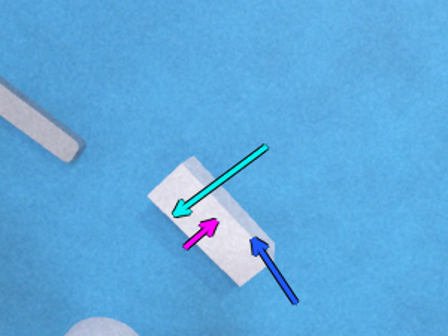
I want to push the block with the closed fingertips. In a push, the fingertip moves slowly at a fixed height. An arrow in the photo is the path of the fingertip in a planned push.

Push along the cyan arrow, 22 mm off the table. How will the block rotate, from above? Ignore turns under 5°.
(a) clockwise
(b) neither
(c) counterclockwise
c
